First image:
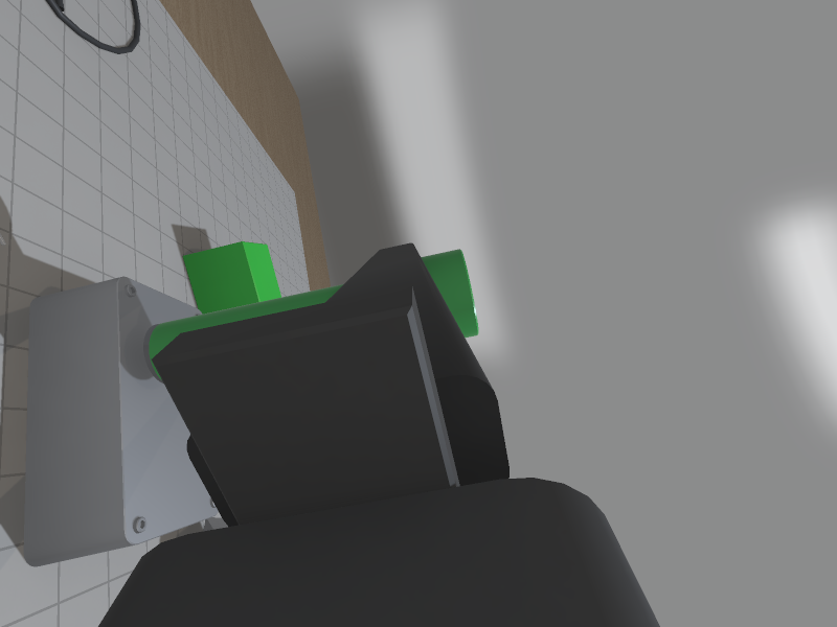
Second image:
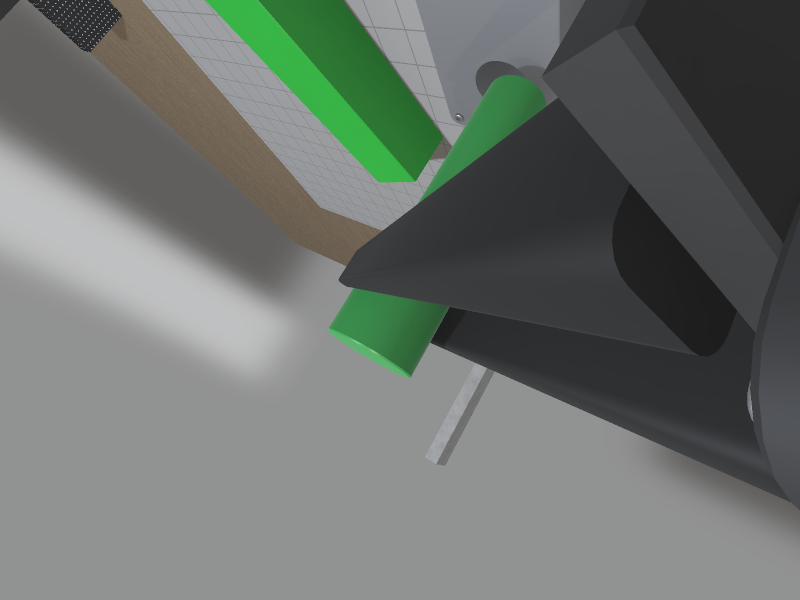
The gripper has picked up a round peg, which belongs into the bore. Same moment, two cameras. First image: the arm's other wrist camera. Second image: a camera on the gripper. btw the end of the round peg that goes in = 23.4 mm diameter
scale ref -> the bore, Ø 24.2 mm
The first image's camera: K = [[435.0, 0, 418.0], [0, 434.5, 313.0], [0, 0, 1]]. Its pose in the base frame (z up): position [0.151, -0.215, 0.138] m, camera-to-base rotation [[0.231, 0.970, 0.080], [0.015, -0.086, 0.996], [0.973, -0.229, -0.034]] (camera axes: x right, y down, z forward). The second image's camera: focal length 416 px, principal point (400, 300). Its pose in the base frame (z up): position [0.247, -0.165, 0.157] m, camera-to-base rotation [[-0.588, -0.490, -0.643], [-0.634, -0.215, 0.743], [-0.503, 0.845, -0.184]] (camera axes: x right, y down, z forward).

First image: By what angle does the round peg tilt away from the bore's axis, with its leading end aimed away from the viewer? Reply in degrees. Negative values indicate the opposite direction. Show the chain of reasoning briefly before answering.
If it were straight, the round peg would be seen about 58° from end-on
It's seen about 56° from end-on
Its back end leans 58 - 56 = 2° toward the viewer, so its leading end points away from the viewer
So: 2

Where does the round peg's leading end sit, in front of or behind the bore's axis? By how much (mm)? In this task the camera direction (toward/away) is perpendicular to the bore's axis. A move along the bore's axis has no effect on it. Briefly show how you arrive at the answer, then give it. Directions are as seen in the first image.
The first image: leading end at (172, 353), bore at (165, 354)
The second image: leading end at (516, 102), bore at (502, 87)
Let g be the gap along the axis, d the offset away from the first image's camera, and s the offset downward in the first image
s ≈ 0.5 mm
In the first image it looks 2.1 mm out along the axis: 0.84 g + 0.54 d = 2.1
In the second image it looks 7.3 mm across the axis (right is positive): -0.64 d - 0.77 s = 7.3
Solving: g = 10.2 mm, d = -12.0 mm
So: In front, 12.0 mm
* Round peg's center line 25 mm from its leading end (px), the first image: (237, 340)
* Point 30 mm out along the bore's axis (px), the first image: (238, 336)
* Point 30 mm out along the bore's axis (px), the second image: (467, 145)
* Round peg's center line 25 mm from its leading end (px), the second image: (486, 152)
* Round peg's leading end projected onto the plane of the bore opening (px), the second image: (528, 82)
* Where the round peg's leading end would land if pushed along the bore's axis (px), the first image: (145, 360)

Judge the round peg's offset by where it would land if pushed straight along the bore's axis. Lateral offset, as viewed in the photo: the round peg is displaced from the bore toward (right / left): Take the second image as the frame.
Right

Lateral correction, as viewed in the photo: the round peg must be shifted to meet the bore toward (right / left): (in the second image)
Left

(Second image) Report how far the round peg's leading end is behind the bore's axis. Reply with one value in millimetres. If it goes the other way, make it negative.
-9.4

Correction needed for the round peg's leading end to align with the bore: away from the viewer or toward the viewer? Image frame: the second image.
Away
